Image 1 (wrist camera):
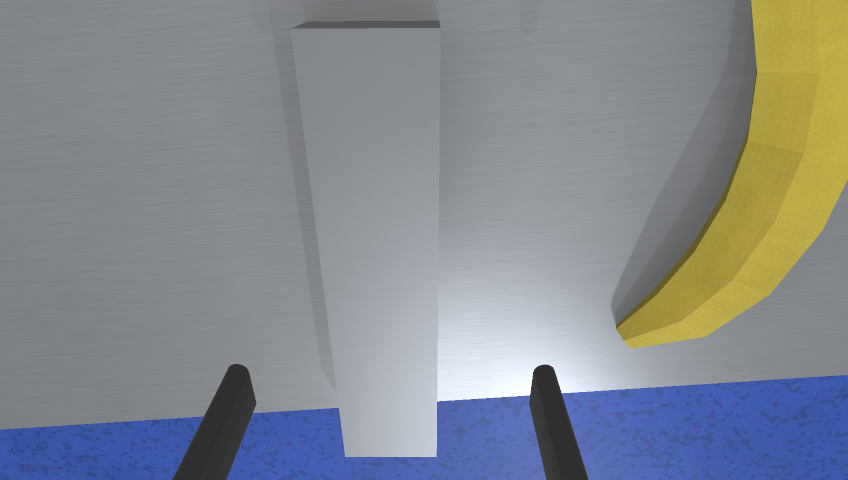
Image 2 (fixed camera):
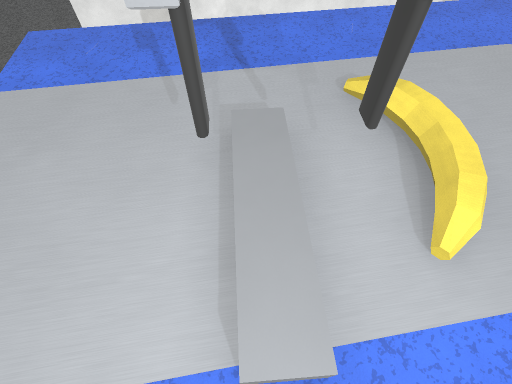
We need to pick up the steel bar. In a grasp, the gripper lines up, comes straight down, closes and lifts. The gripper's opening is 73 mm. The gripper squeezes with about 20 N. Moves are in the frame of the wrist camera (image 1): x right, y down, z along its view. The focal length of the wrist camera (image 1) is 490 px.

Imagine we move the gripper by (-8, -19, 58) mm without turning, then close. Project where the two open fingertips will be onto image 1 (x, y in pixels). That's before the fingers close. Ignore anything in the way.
(284, 289) and (475, 289)

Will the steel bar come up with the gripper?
Yes
